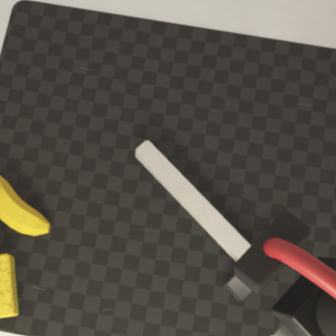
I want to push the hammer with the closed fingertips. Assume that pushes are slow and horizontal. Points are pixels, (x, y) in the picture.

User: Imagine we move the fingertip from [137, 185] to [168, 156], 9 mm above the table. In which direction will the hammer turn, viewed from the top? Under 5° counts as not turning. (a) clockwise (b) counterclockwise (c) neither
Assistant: a
